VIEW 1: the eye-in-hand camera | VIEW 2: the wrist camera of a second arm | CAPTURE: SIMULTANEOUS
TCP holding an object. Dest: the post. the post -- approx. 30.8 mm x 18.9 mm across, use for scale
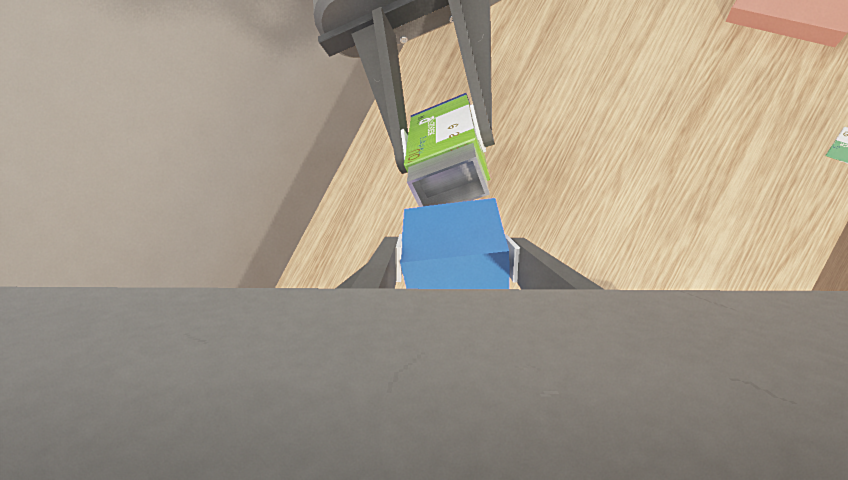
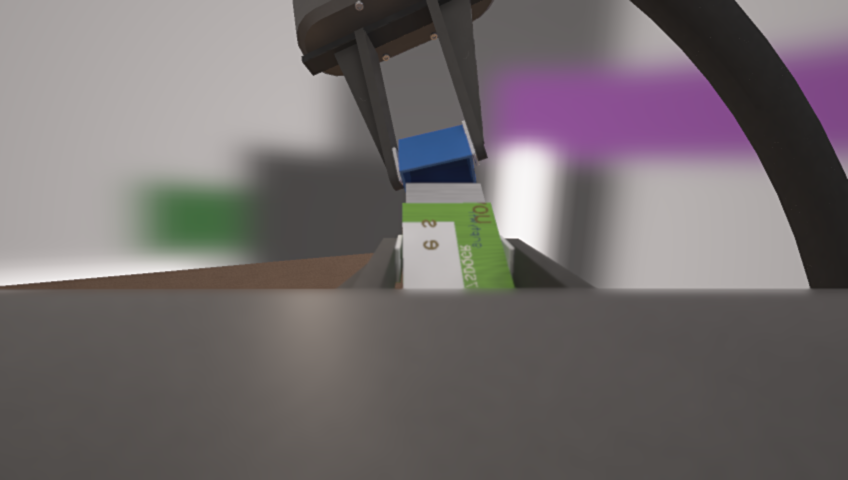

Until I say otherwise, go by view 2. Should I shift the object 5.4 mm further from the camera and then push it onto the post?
No. That move goes the wrong way. Swing the object's rear end 2.1 deg nearer to the camera, pivoting on its leading end. Twist it 14.4 deg anticlockwise, as seen from its rear end. Shift the object 5.4 mm nearer to the camera. Then guide it straight on.

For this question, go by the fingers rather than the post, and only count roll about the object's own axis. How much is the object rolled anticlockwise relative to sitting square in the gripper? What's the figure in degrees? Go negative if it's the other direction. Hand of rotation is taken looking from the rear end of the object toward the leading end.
8.6

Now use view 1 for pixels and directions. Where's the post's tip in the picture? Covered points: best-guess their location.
[448, 188]

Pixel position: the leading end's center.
[452, 226]

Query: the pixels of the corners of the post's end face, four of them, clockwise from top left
[406, 182], [476, 156], [489, 194], [423, 216]

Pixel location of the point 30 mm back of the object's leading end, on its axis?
[457, 280]

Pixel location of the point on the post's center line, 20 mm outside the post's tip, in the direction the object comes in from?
[450, 213]

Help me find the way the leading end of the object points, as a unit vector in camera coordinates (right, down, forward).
[0.00, -0.62, 0.78]

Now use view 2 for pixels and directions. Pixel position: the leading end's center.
[439, 182]

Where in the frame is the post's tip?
[441, 201]

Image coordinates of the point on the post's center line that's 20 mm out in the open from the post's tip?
[438, 174]

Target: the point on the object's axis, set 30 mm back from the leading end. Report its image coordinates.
[434, 151]

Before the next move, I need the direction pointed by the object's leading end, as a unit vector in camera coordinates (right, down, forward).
[0.06, 0.66, -0.75]

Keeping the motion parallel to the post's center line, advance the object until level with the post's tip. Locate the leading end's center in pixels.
[443, 211]

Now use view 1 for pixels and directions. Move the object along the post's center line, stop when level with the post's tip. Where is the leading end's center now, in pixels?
[450, 199]

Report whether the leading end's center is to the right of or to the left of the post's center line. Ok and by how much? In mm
right, 0.6 mm

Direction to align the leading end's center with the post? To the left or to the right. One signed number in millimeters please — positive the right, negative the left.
-0.6
